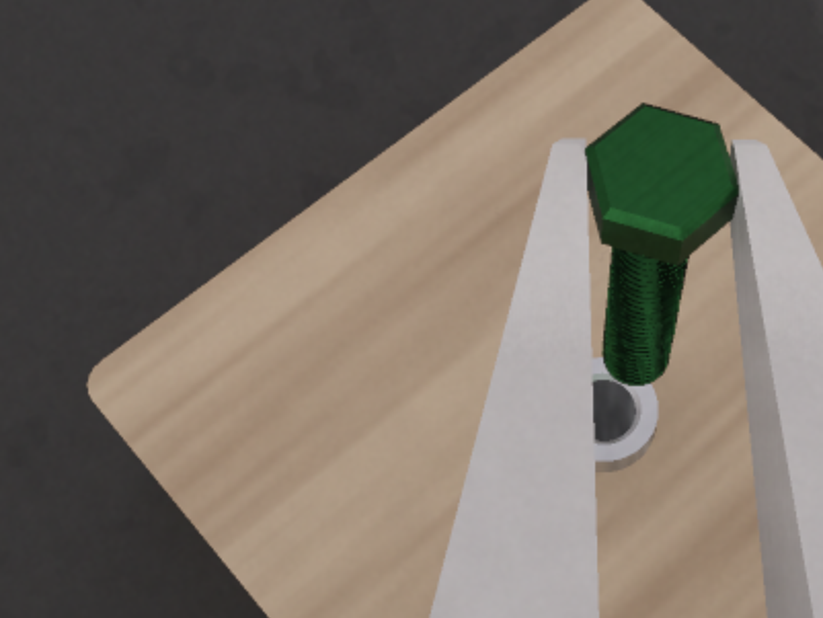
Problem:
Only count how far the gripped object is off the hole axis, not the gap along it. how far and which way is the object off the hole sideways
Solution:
2 mm right
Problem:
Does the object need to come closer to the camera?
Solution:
No.
